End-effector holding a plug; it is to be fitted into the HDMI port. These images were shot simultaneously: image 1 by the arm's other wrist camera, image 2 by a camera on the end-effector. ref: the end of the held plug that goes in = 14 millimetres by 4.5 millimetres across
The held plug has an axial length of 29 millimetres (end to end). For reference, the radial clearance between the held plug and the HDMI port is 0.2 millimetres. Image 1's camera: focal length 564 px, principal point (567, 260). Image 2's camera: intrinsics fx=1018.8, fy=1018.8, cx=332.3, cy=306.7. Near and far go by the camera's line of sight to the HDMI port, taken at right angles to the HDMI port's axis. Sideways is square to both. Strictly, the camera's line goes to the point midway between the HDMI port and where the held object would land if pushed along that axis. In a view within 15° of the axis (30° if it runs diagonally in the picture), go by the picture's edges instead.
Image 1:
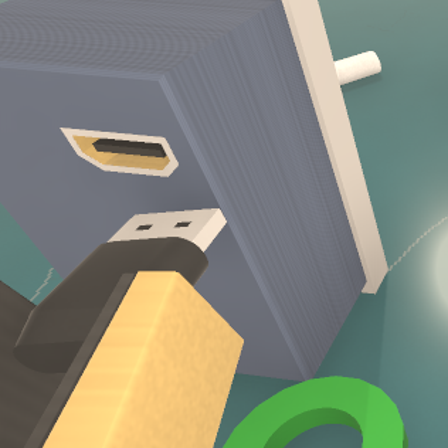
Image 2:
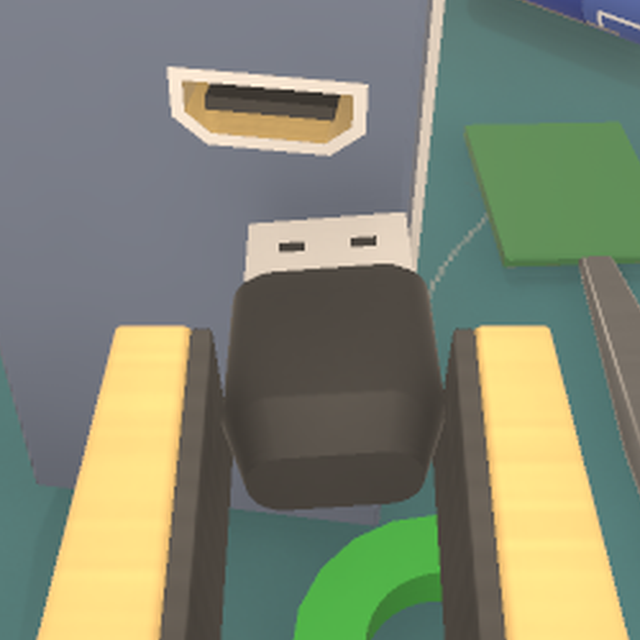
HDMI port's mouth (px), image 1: (124, 153)
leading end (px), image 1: (184, 221)
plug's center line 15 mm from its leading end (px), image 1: (131, 282)
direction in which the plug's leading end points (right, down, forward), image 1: [-0.02, -0.63, 0.77]
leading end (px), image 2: (329, 236)
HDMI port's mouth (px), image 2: (267, 113)
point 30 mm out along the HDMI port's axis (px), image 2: (184, 364)
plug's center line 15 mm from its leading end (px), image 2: (331, 346)
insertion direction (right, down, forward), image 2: [0.13, -0.67, 0.73]
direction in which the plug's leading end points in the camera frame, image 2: [-0.02, -0.63, 0.77]
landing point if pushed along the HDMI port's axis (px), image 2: (331, 225)
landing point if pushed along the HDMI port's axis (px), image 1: (191, 215)
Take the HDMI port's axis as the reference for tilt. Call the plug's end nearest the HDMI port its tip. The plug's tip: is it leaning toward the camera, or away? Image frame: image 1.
away
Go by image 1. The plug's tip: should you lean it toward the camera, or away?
toward
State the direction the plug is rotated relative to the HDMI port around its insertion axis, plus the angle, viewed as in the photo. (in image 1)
counterclockwise, 6°
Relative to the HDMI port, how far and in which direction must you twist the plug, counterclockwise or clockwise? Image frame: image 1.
Twist it 6° clockwise.
